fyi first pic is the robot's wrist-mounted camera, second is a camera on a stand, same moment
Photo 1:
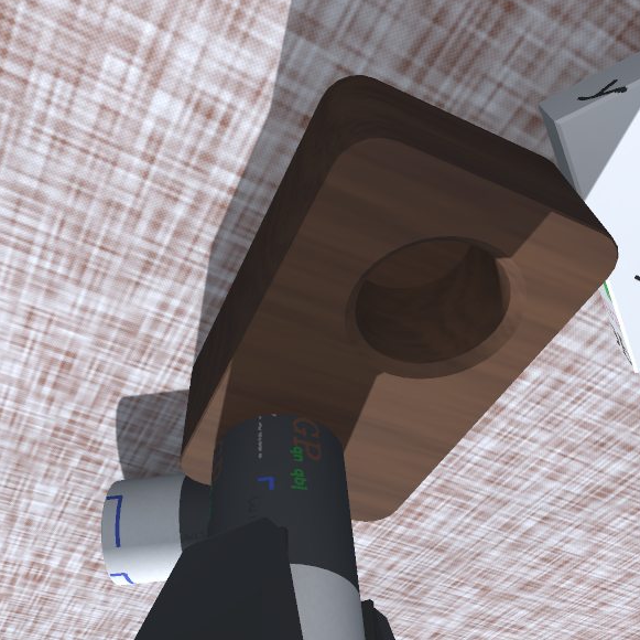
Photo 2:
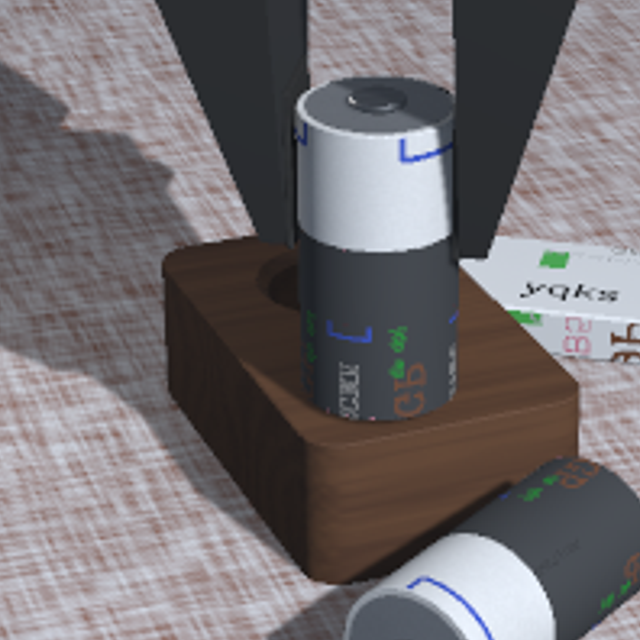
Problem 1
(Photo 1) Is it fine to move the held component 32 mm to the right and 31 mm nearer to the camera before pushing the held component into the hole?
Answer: Yes. It's already straight, so go ahead.
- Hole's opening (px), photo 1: (434, 313)
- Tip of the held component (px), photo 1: (278, 457)
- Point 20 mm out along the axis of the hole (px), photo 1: (463, 400)
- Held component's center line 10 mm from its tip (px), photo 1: (279, 499)
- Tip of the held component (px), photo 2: (379, 385)
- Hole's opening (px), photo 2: (340, 278)
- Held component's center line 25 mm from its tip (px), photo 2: (378, 248)
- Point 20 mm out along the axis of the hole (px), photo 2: (339, 175)
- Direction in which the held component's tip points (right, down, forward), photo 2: [-0.01, 0.86, 0.52]
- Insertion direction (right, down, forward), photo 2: [-0.01, 0.86, 0.52]
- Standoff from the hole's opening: 1 mm
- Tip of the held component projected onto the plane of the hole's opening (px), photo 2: (379, 391)
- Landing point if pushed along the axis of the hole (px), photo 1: (278, 452)

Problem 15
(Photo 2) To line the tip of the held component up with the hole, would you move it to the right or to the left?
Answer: Left

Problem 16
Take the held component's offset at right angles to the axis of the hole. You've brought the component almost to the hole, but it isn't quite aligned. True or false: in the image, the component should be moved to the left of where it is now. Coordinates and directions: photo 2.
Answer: True

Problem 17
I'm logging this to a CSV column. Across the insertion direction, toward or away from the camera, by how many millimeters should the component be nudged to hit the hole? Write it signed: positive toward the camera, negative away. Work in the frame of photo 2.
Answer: -44
